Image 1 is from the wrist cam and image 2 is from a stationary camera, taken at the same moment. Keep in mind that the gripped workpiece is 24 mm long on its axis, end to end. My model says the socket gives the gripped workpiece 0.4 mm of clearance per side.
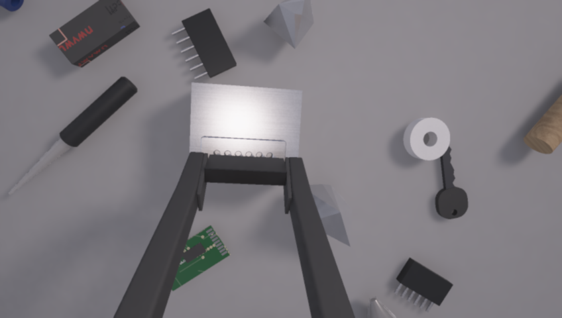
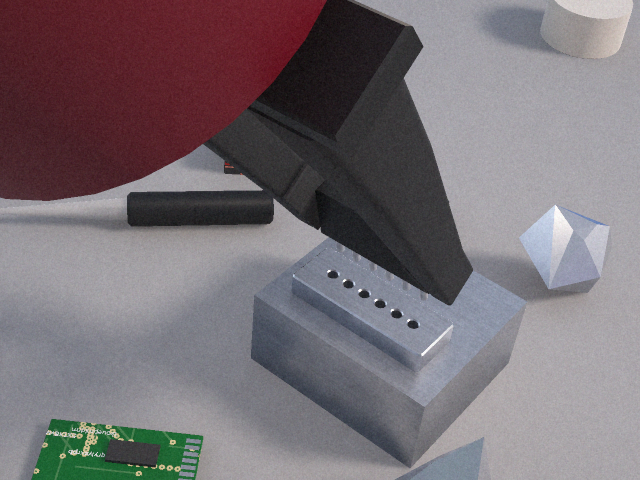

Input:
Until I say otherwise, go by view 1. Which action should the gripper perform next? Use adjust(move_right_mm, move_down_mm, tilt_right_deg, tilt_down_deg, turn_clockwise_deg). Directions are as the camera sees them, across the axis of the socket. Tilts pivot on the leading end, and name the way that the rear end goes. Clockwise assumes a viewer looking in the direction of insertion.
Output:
adjust(-1.4, -0.1, 2, -14, 0)
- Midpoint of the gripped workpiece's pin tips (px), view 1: (246, 156)
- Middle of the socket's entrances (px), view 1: (243, 154)
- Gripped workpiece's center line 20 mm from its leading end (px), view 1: (246, 173)
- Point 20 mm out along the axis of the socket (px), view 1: (244, 159)
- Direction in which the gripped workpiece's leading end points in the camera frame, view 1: [-0.08, -0.34, 0.94]
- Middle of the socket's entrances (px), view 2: (372, 298)
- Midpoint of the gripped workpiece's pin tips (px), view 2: (381, 272)
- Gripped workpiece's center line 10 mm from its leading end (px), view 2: (379, 247)
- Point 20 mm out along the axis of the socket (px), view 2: (381, 239)
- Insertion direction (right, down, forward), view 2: [-0.08, 0.73, 0.68]
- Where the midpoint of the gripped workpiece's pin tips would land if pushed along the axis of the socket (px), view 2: (376, 301)
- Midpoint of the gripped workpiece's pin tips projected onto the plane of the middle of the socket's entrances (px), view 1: (246, 154)

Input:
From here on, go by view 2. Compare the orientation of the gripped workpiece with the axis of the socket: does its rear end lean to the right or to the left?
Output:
Left

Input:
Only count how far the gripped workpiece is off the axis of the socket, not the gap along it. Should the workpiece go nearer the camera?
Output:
No

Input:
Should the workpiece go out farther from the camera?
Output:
Yes
